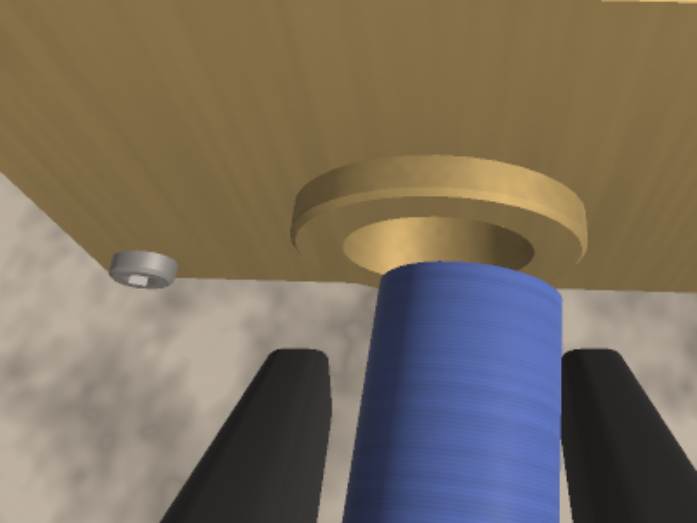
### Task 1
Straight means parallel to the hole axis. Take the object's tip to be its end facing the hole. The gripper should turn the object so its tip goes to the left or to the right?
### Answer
So the tip goes to the left.
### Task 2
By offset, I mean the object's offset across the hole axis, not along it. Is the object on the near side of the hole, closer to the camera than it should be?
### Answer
No
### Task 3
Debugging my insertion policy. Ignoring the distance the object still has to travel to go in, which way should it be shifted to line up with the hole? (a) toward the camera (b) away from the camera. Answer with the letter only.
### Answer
a
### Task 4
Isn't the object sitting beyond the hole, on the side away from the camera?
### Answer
Yes
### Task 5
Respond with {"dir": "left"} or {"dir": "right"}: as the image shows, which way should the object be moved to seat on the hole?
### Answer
{"dir": "left"}
